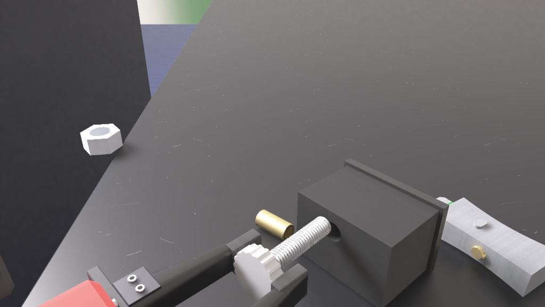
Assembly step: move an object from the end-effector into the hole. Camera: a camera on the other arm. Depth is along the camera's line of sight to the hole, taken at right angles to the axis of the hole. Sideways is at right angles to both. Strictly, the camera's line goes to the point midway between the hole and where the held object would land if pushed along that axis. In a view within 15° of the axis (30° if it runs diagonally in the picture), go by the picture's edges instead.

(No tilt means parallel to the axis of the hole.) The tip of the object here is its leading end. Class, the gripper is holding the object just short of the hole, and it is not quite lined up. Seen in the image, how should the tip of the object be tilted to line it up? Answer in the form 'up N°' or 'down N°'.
down 3°
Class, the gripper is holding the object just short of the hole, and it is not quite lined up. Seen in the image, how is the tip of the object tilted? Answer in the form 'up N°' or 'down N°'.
up 3°
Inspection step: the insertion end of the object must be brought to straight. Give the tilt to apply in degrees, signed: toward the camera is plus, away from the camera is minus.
5°
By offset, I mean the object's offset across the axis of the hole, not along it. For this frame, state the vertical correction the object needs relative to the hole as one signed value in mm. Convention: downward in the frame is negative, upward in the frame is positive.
-6.0 mm
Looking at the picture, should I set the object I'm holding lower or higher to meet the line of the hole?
lower
